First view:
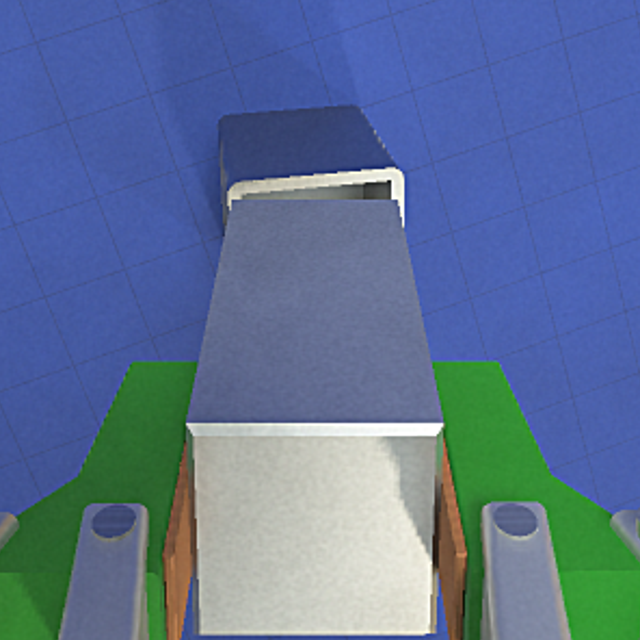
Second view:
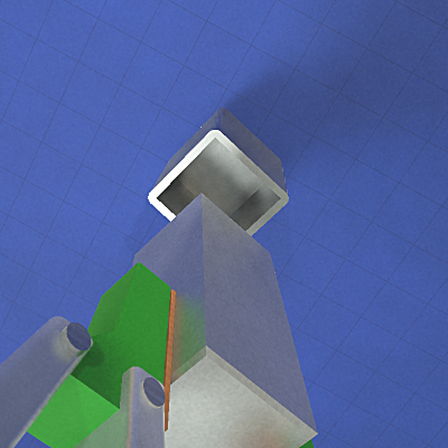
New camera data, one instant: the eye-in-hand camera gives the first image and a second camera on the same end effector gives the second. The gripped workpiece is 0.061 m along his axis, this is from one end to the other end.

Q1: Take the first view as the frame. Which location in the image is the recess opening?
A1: [319, 256]
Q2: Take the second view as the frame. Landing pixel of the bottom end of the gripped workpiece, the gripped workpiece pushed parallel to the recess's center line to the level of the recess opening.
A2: [208, 222]
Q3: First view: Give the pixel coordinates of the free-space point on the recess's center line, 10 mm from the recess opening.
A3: [327, 280]
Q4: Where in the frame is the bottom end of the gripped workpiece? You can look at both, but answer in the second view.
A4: [202, 252]
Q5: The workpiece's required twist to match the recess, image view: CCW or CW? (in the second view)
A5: CCW
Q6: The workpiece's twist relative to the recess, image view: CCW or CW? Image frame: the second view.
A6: CW
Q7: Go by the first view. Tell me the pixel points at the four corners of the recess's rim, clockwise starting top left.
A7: [241, 194], [391, 180], [393, 315], [248, 332]
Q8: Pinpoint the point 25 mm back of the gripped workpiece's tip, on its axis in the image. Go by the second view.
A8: [203, 306]
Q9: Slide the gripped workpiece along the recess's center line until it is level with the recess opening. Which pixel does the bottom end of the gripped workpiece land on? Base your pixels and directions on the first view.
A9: [298, 219]
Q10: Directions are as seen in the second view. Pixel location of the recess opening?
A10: [217, 198]
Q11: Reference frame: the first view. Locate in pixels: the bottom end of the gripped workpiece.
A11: [315, 272]
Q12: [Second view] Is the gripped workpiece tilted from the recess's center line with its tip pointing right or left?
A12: left
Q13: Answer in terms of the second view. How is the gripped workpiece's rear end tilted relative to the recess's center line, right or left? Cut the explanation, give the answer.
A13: right
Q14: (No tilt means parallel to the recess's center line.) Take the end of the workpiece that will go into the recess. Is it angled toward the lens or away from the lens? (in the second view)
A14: Toward the lens
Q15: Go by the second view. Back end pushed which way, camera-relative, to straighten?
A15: Toward the camera.
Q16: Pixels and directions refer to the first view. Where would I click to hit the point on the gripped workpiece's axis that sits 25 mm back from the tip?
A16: [314, 353]
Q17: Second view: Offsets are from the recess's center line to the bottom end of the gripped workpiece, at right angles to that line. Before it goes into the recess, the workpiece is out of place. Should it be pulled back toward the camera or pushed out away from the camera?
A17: Pulled back
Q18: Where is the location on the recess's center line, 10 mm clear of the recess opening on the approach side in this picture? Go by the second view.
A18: [215, 209]
